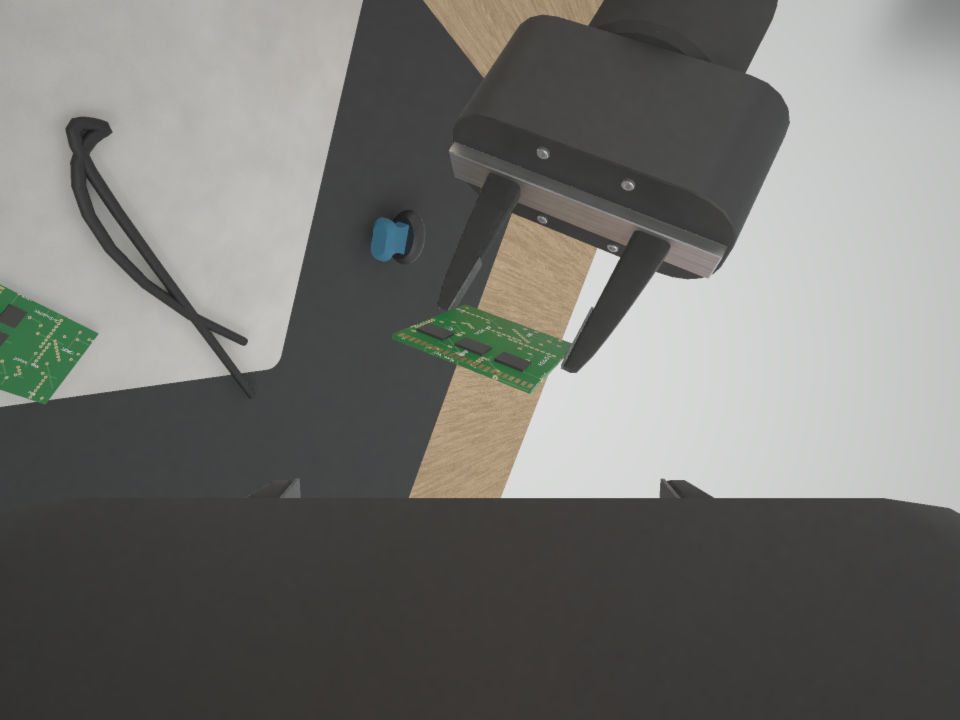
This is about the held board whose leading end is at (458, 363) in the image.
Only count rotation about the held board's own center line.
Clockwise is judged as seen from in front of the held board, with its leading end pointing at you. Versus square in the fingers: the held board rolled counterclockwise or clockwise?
Counterclockwise
